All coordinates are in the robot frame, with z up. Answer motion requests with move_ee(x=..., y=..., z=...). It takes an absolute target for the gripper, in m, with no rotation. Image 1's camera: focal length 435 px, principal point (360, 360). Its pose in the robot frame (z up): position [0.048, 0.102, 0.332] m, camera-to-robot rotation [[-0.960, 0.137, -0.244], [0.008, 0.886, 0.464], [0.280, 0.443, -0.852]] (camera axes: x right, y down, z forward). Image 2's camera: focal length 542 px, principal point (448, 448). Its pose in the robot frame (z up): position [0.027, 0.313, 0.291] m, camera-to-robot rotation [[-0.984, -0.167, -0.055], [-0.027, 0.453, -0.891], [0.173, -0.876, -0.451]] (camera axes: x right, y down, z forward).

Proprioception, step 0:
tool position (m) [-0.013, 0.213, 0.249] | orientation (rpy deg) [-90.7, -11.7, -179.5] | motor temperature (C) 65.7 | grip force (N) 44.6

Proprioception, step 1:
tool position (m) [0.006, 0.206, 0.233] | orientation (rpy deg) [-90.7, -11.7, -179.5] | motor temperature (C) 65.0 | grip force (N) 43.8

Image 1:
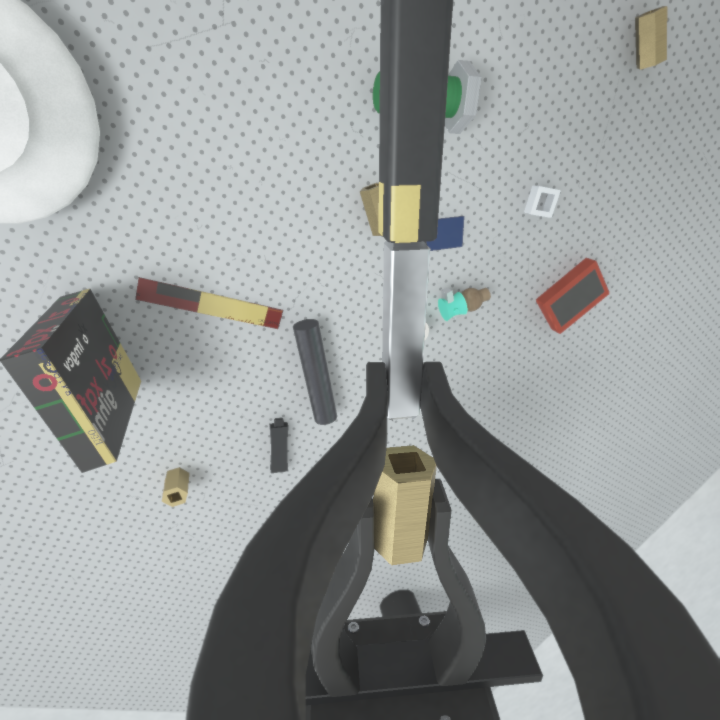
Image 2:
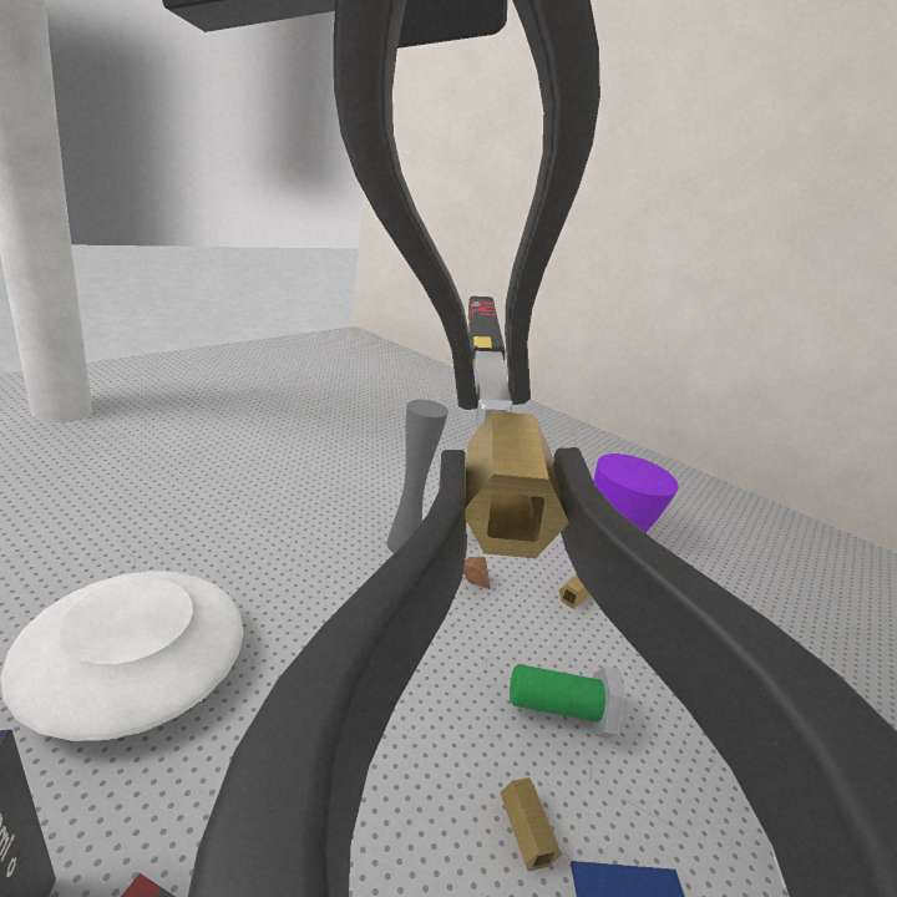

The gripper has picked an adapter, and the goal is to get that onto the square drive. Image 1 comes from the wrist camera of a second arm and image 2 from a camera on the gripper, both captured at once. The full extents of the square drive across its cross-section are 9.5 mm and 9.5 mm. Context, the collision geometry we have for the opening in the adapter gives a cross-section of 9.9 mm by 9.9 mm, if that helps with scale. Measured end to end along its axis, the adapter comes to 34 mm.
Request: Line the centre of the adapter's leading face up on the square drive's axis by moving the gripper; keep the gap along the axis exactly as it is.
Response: move_ee(x=0.008, y=0.206, z=0.232)

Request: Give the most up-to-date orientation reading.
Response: [-90.7, -11.7, -179.5]

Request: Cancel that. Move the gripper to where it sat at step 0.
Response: move_ee(x=-0.013, y=0.213, z=0.249)
